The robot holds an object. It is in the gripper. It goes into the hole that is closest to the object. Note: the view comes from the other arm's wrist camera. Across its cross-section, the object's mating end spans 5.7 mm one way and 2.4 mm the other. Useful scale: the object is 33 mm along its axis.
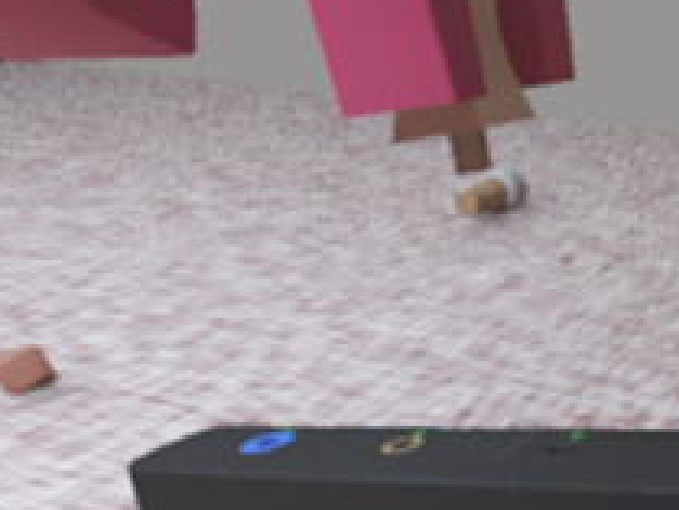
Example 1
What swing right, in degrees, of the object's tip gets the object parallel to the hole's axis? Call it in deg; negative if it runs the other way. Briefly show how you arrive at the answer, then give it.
Tip at (474, 172)
10 mm back along its center line: (460, 104)
If it were straight, that would be at (460, 104)
The difference has a component of 0.0 px right
At about 7.02 px/mm, that's 0.0 / 7.02 = 0.0 mm
Its tail end leans asin(0.0 / 10) = 0° that way
So: 0
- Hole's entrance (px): (561, 448)
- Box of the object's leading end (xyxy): [456, 169, 493, 175]
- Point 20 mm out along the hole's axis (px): (535, 324)
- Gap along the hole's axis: 44.0 mm
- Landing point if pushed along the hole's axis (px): (534, 452)
